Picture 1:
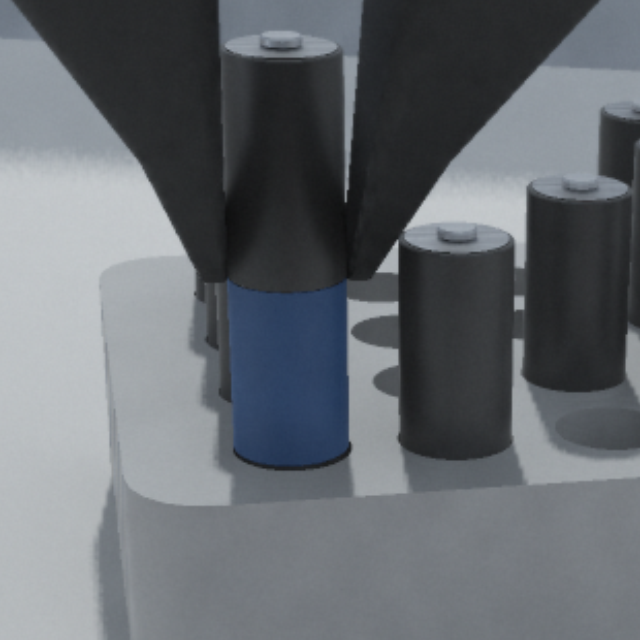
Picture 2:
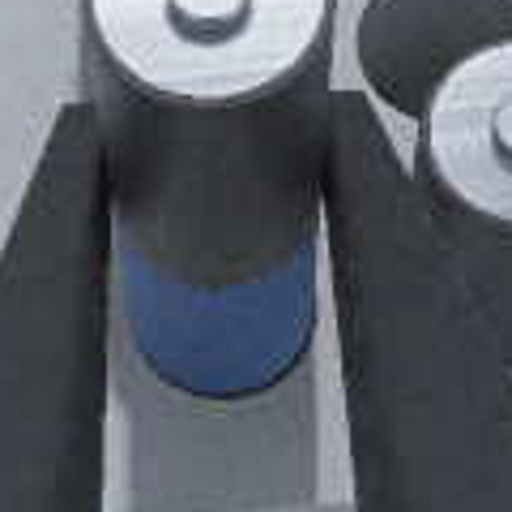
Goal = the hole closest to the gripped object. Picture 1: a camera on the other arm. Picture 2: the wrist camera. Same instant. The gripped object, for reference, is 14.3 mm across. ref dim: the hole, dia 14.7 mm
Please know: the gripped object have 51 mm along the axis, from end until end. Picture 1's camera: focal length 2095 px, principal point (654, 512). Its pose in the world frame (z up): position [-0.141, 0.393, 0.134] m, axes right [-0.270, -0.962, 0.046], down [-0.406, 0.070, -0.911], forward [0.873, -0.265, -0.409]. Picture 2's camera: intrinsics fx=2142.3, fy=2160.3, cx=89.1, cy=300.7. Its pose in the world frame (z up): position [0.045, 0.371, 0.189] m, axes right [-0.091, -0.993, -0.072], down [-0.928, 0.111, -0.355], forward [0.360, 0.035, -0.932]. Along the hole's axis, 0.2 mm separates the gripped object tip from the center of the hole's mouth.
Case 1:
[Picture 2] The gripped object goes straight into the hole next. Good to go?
Yes. It's lined up and straight, so slide it straight in.
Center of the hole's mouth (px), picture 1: (293, 447)
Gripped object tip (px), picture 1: (291, 446)
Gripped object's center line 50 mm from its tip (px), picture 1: (281, 45)
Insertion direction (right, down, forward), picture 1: [-0.05, 0.91, 0.41]
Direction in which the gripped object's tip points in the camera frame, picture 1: [-0.05, 0.91, 0.41]
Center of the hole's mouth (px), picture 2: (223, 309)
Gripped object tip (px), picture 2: (221, 306)
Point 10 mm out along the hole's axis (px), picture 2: (221, 261)
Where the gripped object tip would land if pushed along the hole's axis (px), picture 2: (221, 307)
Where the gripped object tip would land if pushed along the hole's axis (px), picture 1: (291, 447)
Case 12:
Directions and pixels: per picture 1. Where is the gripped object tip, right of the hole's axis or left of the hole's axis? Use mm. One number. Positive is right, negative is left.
0
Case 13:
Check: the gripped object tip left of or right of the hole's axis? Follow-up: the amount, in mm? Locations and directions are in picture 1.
0 mm
